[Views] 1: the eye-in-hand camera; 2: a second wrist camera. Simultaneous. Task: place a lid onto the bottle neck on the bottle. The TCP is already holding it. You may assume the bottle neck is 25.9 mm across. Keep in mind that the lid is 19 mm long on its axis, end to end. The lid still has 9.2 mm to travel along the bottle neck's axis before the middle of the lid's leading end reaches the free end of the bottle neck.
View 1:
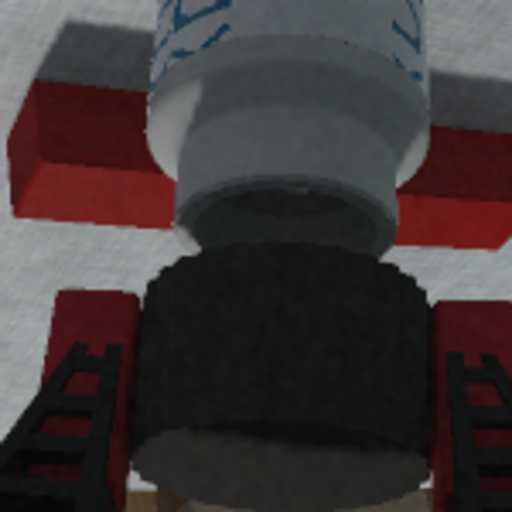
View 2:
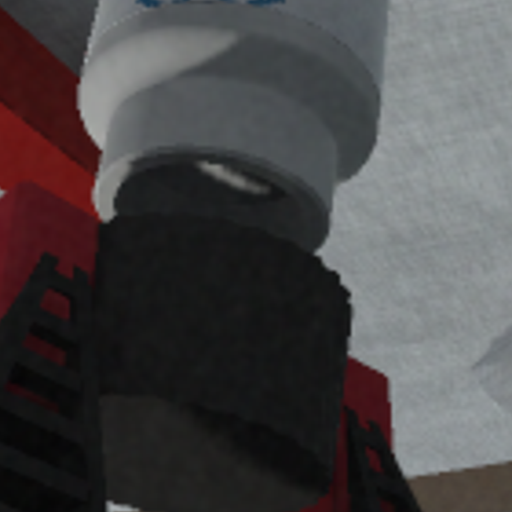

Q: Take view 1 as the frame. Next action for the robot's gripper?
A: It's lined up and straight, so slide it straight on.
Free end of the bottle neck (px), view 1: (284, 235)
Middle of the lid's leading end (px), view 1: (286, 307)
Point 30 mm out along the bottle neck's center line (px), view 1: (276, 484)
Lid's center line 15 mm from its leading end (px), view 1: (281, 433)
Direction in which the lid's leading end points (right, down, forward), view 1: [0.05, -0.79, 0.61]
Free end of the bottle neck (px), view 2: (210, 218)
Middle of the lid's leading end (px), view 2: (200, 294)
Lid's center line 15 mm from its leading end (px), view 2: (176, 424)
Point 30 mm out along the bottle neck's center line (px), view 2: (165, 476)
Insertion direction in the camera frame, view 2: [0.17, -0.75, 0.64]
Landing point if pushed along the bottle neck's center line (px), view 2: (213, 220)
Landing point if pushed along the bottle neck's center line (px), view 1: (288, 235)
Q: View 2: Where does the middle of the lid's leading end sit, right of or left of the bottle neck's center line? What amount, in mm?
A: Right, 0.4 mm
